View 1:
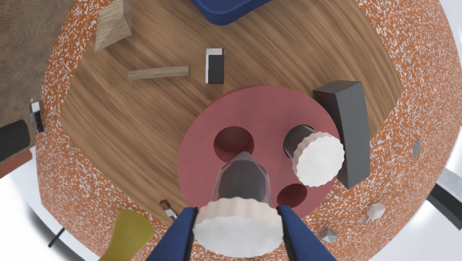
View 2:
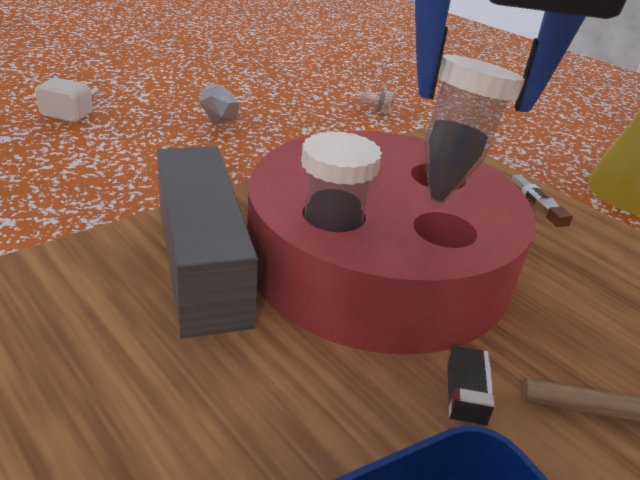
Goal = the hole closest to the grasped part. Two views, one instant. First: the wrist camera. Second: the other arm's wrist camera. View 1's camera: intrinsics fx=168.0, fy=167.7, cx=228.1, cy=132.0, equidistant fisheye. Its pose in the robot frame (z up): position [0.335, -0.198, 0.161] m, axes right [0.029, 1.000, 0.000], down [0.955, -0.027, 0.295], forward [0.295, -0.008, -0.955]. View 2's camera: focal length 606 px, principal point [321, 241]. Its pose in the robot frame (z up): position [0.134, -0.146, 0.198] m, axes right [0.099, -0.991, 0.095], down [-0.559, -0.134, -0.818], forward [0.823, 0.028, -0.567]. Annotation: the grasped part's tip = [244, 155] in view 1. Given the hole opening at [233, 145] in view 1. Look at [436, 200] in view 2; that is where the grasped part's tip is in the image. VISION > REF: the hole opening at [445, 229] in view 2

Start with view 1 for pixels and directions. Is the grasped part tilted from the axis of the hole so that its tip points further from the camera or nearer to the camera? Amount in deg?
Nearer, 6.9 deg
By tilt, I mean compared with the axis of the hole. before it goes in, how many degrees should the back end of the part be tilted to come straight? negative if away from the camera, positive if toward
+6.9°
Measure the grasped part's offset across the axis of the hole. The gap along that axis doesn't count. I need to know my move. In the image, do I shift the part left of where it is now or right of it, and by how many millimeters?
Left of it, 6.6 mm
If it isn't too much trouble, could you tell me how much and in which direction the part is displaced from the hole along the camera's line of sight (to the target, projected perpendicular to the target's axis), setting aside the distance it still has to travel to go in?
2.6 mm away from the camera
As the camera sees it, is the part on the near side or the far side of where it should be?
the far side
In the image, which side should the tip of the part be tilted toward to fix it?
Left
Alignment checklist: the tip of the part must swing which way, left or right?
left
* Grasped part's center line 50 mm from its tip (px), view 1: [239, 216]
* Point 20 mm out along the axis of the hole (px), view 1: [234, 157]
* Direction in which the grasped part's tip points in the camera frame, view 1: [0.12, -0.42, 0.90]
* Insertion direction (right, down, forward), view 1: [0.00, -0.30, 0.96]
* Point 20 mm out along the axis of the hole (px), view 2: [454, 193]
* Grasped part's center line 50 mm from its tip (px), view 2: [473, 96]
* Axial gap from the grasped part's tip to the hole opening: 14.2 mm
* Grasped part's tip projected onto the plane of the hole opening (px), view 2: [430, 225]
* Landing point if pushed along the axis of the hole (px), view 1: [243, 147]
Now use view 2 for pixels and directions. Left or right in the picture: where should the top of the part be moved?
Left
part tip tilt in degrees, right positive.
-5.6
